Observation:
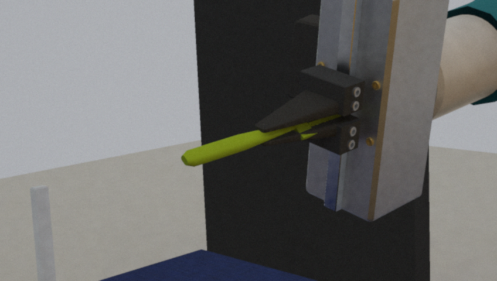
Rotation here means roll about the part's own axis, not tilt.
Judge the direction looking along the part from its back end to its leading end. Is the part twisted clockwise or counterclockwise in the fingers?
counterclockwise
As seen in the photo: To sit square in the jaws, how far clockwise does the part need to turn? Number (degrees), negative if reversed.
-30
